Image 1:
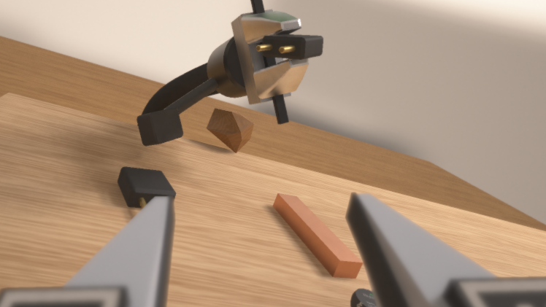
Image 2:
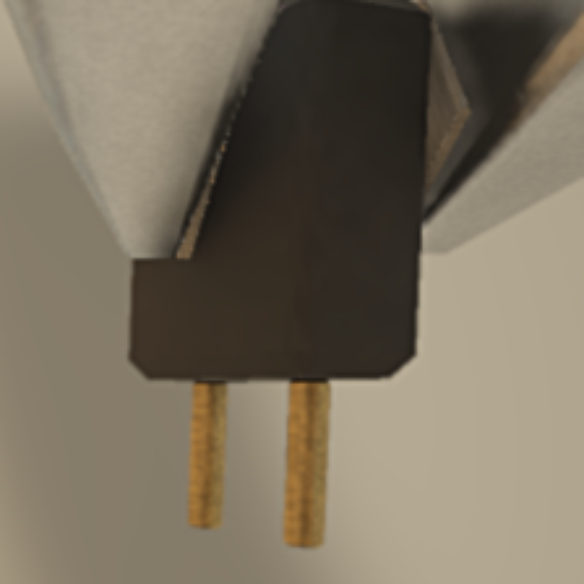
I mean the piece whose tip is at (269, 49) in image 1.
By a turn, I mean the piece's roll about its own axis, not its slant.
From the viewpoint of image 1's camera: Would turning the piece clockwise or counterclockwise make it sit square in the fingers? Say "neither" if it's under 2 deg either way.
Counterclockwise

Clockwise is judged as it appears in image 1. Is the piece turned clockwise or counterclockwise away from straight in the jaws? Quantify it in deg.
19 deg clockwise

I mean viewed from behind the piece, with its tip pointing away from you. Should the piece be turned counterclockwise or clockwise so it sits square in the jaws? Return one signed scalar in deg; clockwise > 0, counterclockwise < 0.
+19

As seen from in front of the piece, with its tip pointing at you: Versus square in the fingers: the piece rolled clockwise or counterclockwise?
Clockwise
